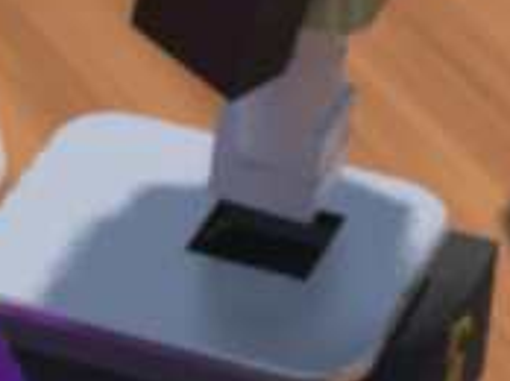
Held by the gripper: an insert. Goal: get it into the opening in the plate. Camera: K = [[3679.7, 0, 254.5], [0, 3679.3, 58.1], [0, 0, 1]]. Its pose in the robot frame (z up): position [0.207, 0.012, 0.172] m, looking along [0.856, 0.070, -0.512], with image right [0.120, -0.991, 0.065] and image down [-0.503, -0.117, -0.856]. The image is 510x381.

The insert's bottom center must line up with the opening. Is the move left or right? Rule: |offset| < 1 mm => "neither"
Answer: neither

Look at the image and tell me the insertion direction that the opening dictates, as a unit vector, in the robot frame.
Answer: [0.00, 0.00, -1.00]

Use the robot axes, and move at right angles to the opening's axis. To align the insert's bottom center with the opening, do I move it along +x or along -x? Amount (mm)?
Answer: -x, 4 mm

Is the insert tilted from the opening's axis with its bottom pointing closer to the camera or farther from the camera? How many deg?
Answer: farther, 2°

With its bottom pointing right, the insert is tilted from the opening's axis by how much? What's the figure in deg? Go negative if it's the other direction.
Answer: -3

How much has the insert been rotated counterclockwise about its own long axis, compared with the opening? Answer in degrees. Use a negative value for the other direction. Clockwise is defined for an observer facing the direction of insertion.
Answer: 1

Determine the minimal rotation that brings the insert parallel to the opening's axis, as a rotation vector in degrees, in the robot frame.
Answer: [-3, 1, 0]

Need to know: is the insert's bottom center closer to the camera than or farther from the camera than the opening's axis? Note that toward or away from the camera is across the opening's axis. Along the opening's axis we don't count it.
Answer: farther

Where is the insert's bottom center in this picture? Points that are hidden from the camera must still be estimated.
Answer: (275,182)

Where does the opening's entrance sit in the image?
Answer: (266,233)

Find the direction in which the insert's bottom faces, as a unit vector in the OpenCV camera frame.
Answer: [-0.12, 0.84, 0.54]

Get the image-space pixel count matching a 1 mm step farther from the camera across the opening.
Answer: 6.2

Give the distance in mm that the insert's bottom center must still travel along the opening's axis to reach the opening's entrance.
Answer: 3 mm

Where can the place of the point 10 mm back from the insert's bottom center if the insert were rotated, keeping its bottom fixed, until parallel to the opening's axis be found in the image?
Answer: (283,87)

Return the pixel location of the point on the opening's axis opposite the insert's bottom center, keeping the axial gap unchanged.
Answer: (268,204)

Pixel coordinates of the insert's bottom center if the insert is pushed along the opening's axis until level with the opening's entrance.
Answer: (273,211)

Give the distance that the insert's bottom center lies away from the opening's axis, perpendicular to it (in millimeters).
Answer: 4 mm
